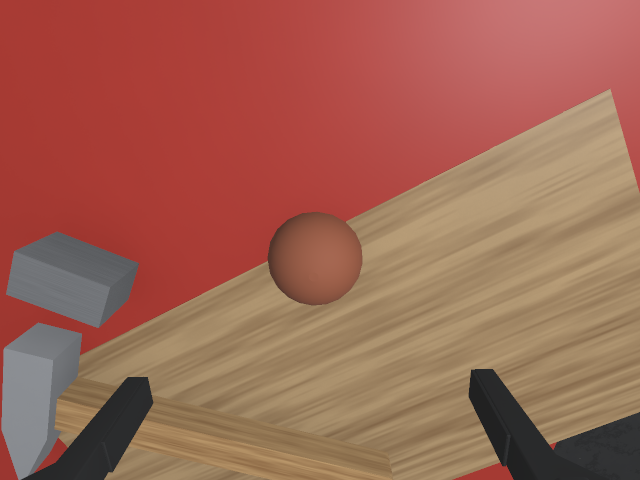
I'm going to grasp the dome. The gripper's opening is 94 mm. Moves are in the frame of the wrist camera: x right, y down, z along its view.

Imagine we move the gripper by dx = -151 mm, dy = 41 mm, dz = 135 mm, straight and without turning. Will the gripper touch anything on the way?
Yes.

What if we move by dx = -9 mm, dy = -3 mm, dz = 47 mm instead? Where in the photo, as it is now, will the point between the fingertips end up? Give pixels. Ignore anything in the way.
[291, 336]

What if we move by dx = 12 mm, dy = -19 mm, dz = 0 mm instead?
[347, 323]
